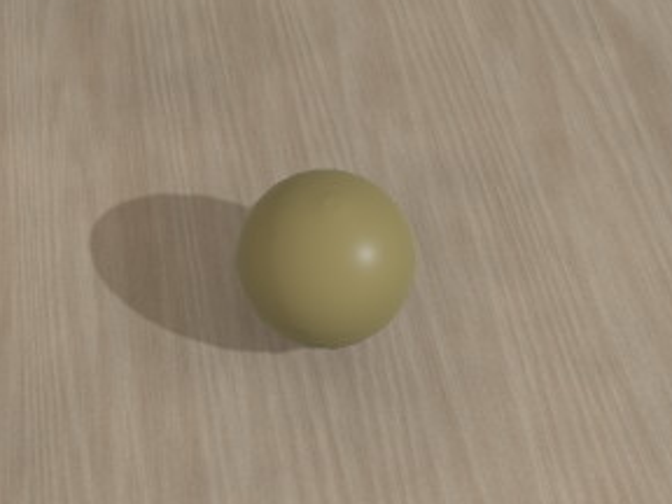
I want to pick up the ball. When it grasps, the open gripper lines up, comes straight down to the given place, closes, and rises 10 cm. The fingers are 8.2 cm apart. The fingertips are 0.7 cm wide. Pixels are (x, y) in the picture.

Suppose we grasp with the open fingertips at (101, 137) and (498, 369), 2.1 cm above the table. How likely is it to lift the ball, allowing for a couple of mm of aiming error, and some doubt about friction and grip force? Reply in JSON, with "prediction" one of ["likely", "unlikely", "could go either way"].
{"prediction": "could go either way"}
